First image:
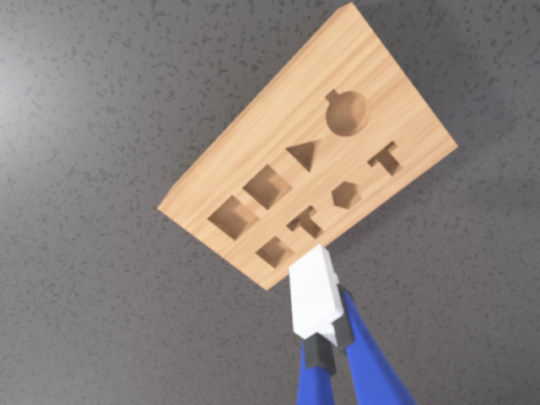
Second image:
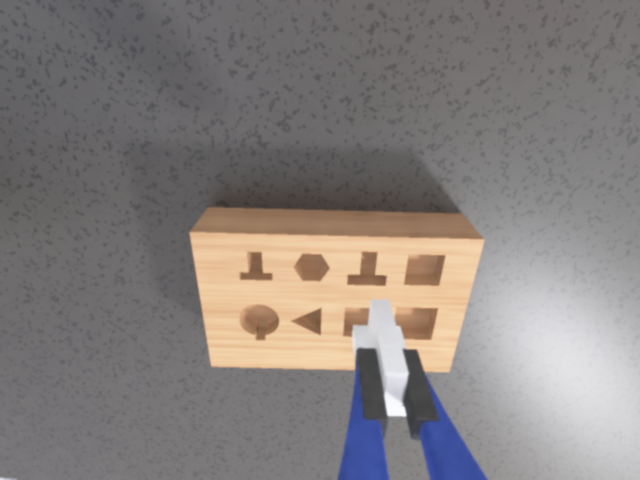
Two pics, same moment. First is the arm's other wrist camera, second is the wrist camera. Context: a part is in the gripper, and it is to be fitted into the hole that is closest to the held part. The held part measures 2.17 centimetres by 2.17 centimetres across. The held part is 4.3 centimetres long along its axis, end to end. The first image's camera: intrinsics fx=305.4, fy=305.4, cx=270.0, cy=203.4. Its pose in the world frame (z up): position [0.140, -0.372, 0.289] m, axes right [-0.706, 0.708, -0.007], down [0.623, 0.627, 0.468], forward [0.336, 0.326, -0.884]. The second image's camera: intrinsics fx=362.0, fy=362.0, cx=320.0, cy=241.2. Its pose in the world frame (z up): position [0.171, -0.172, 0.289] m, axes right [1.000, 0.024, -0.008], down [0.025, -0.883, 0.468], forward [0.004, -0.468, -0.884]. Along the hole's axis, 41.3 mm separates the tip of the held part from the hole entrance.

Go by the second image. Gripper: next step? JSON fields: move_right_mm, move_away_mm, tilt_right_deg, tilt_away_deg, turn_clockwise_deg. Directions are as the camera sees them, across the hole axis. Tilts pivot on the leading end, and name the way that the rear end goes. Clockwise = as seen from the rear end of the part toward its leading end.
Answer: {"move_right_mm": 0.2, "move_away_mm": 0.2, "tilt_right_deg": 0, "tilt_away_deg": 0, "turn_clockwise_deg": 0}
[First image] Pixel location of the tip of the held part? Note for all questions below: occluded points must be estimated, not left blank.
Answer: [317, 266]
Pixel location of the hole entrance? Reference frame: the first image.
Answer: [309, 225]
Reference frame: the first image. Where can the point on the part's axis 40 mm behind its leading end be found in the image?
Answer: [329, 327]
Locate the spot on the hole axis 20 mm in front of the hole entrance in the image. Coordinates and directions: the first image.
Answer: [312, 243]
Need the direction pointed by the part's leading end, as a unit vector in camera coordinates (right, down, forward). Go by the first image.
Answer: [0.01, -0.47, 0.88]
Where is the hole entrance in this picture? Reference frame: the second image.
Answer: [368, 269]
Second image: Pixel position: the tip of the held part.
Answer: [377, 317]
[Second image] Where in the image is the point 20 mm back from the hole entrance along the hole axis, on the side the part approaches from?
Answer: [372, 290]
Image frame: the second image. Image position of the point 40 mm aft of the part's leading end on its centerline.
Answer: [391, 390]
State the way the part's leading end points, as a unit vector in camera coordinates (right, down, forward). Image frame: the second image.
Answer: [0.01, -0.47, 0.88]
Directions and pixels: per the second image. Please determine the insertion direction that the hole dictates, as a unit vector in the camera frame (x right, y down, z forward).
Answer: [0.01, -0.47, 0.88]
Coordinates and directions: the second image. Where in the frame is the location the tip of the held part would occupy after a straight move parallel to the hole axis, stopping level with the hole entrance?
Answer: [367, 268]
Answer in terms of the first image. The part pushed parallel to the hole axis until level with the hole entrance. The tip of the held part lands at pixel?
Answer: [309, 225]
